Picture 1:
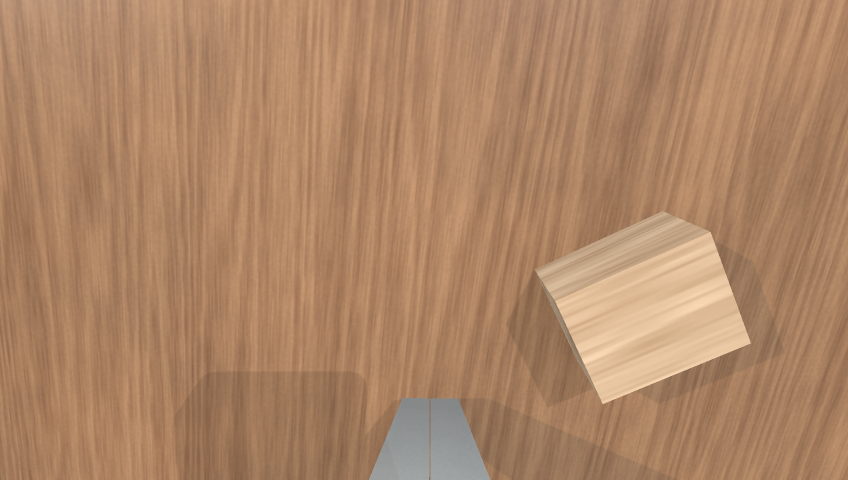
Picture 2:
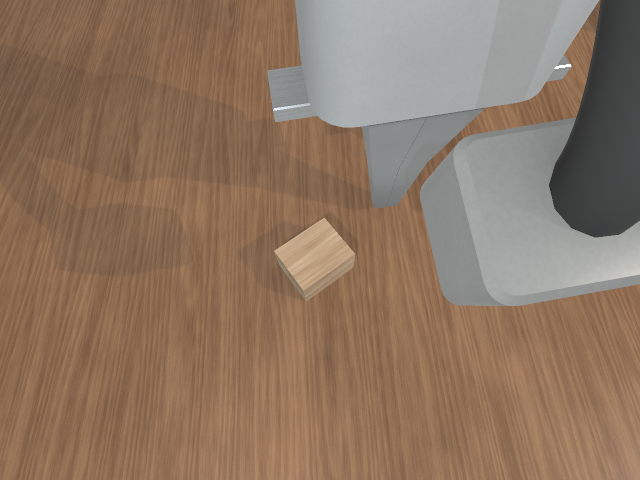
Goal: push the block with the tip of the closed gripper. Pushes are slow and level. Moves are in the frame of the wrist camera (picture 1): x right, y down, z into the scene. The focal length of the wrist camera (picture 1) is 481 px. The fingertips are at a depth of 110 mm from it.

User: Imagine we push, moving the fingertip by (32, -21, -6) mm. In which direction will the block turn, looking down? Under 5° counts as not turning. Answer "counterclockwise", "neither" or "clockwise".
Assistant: neither
